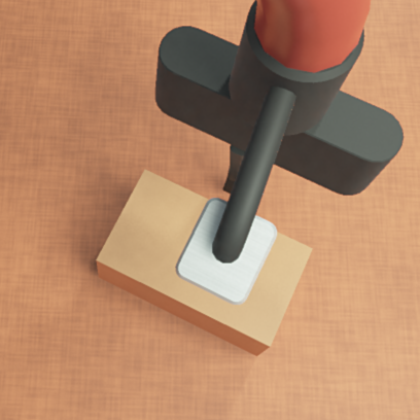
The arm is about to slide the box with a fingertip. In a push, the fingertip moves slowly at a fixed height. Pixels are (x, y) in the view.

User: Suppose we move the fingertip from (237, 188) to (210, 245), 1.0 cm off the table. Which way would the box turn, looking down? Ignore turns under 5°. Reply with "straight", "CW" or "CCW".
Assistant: straight
